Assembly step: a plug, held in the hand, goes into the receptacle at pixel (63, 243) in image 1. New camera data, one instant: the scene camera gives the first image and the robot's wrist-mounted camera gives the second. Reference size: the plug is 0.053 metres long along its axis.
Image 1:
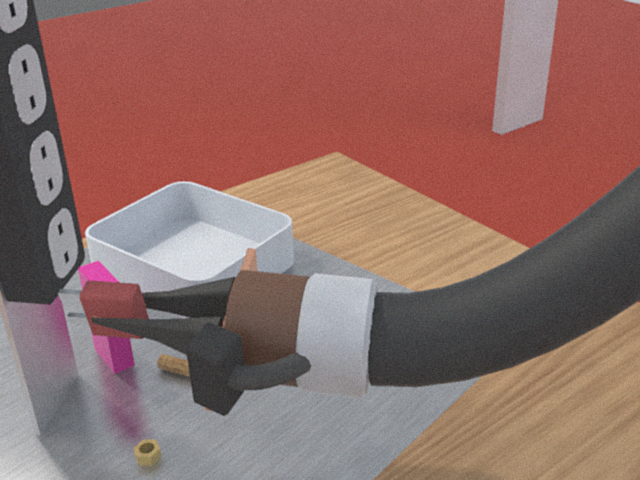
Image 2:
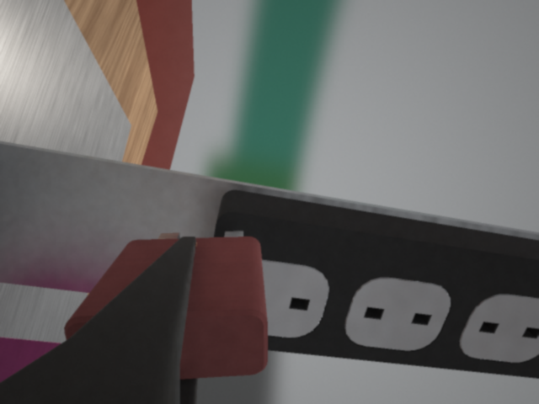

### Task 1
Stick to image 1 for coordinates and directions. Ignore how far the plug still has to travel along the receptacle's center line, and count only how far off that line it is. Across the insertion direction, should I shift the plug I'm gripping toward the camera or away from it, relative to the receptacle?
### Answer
I should shift it away from the camera.
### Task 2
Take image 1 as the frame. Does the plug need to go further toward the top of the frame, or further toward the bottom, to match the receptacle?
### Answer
Further toward the top
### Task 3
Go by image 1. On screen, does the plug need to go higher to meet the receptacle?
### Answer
Yes
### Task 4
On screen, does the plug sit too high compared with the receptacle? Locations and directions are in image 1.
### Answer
No
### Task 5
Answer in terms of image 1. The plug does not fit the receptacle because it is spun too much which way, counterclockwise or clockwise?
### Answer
counterclockwise
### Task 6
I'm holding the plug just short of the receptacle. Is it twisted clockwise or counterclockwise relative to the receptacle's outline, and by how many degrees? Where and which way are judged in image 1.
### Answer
Counterclockwise, 11.1 degrees.
